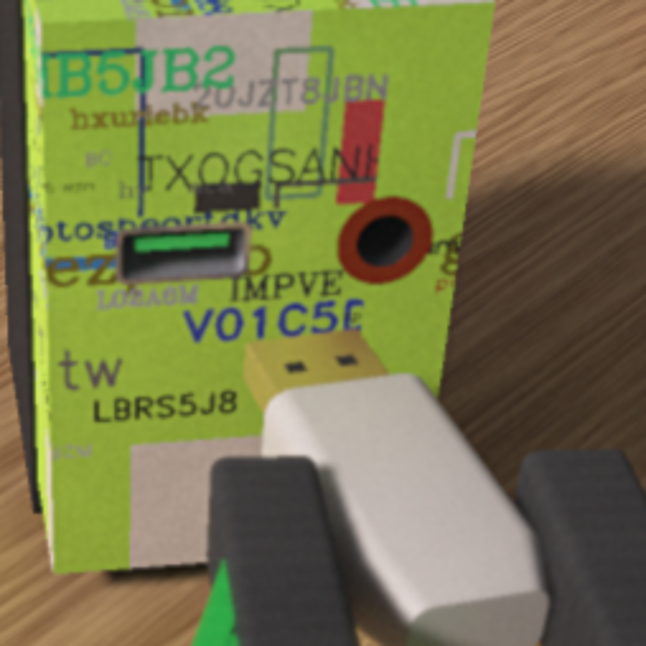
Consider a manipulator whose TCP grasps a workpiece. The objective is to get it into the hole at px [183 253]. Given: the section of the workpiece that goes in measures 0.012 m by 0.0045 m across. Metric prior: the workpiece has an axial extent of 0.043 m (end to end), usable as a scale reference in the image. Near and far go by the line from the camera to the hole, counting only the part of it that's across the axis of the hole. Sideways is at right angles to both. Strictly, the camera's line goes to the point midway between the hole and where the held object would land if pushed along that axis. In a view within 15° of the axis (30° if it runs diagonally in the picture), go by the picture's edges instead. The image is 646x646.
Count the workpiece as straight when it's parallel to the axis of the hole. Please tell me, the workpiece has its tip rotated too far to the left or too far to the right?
Too far to the left.
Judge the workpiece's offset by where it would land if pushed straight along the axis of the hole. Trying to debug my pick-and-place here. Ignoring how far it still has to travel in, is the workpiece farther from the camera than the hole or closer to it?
Farther
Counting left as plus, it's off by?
-7.4 mm
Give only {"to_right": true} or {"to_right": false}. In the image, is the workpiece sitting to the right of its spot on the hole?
{"to_right": true}
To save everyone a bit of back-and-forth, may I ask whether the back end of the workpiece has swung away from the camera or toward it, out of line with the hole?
Away
